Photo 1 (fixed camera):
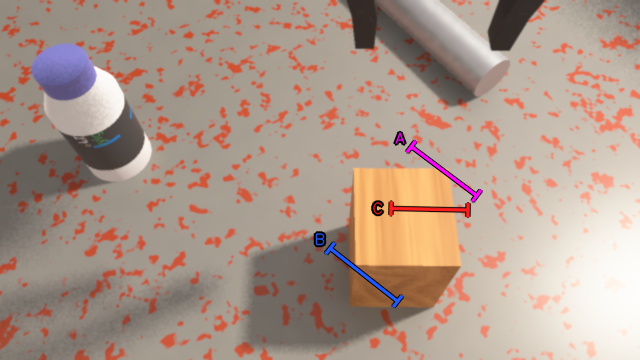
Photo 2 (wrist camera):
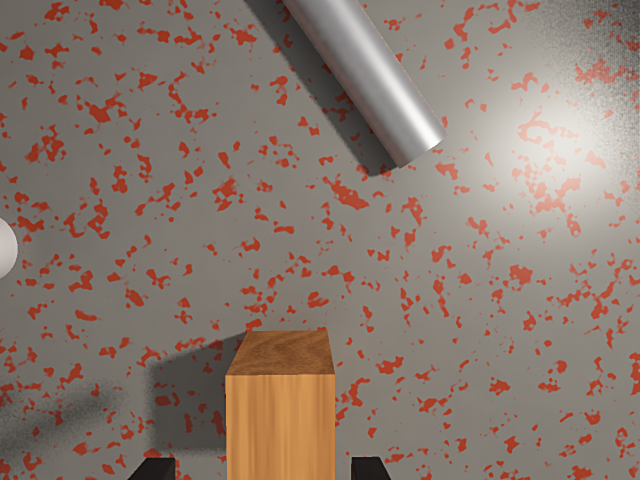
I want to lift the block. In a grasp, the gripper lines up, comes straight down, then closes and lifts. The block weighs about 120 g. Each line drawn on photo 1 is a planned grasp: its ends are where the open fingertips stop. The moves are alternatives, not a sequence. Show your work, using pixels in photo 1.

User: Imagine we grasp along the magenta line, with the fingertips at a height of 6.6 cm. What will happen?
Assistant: Open fingertips: [411, 146] and [476, 195]
Way in: clear.
The fingers overlap it by 0.7 cm from their tips.
They meet a corner or a slope.
That's too steep for friction to hold.
Answer: It slips out as the fingers close.

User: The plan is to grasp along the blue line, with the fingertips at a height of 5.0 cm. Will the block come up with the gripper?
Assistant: Open fingertips: [330, 248] and [397, 301]
Way in: clear.
The fingers overlap it by 2.2 cm from their tips.
They meet a corner or a slope.
That's too steep for friction to hold.
Answer: No.
